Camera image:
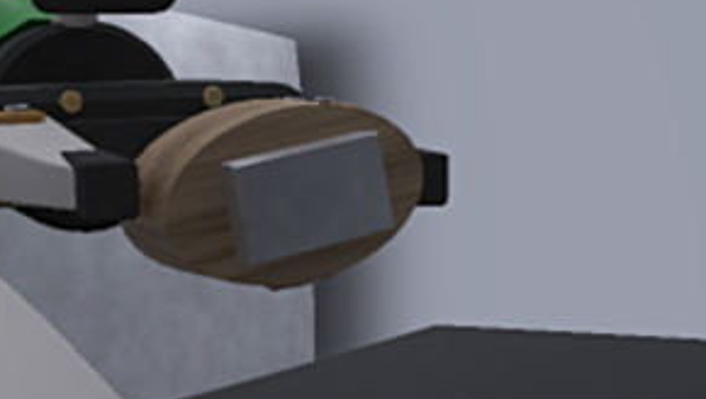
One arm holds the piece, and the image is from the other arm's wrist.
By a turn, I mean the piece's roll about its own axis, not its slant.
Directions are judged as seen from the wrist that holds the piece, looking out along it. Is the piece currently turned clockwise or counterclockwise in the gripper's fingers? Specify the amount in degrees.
clockwise, 10.8°
